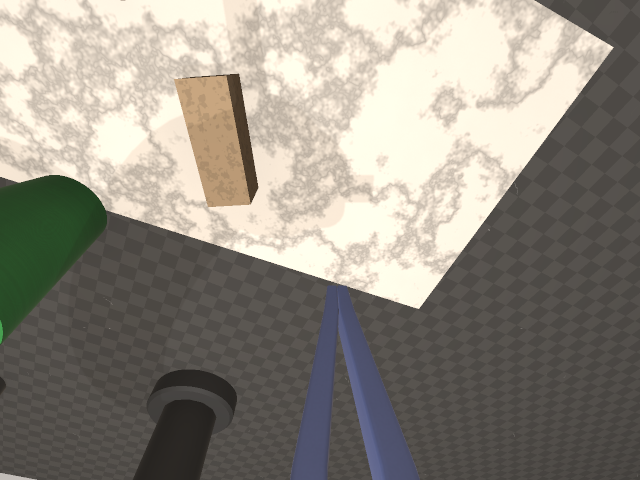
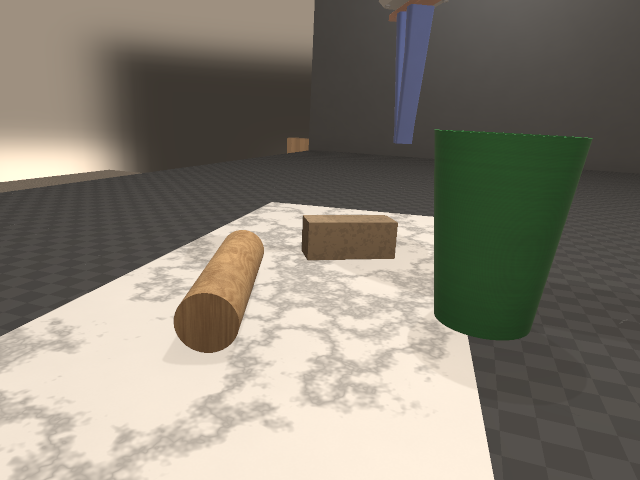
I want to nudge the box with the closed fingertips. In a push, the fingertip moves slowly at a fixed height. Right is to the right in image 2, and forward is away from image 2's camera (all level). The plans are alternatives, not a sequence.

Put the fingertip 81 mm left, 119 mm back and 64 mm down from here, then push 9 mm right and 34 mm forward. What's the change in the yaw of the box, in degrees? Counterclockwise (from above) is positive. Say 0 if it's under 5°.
-18

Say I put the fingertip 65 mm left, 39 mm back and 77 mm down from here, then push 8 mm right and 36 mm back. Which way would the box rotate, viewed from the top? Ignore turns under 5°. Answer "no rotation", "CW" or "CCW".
CCW

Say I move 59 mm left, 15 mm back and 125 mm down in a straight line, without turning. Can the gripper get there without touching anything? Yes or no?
No

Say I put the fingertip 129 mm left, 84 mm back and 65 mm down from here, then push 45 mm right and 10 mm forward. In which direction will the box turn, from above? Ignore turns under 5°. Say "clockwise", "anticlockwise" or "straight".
straight

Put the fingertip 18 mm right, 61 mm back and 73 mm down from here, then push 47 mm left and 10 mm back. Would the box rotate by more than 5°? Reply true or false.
false

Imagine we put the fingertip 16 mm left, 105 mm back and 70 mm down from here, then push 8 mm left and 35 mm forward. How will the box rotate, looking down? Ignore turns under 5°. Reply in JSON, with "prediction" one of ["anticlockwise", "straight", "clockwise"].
{"prediction": "anticlockwise"}
